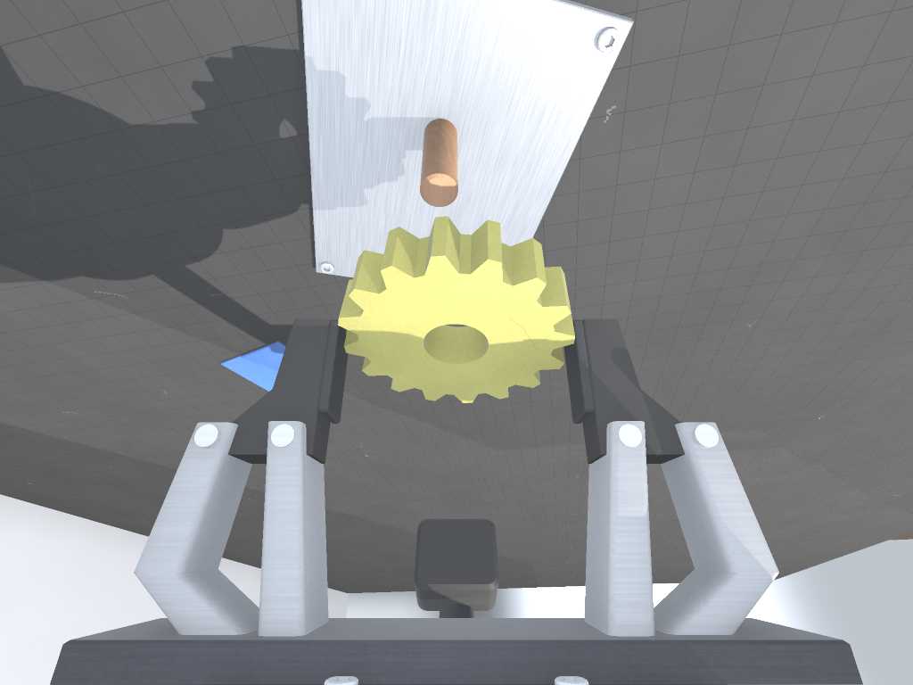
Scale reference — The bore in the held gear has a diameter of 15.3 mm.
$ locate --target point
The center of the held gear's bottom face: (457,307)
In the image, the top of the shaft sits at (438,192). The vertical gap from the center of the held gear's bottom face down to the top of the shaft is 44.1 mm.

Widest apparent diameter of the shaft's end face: 33 px
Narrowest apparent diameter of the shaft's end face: 28 px
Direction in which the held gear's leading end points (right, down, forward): [0.04, -0.79, 0.61]
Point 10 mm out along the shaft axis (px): (438,213)
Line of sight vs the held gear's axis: 48°
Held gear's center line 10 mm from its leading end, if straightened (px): (458,339)
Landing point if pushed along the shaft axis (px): (456,200)
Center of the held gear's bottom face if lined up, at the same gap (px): (435,300)
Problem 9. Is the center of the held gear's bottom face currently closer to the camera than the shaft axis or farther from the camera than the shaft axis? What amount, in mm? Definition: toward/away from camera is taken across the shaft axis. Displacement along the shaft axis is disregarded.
3 mm farther
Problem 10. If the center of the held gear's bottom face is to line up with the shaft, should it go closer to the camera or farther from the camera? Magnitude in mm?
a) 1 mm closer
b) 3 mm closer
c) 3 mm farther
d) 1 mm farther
b
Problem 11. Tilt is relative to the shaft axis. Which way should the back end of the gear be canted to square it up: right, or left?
It should be canted right.
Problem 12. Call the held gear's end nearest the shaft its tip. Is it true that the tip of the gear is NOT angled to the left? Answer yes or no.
yes
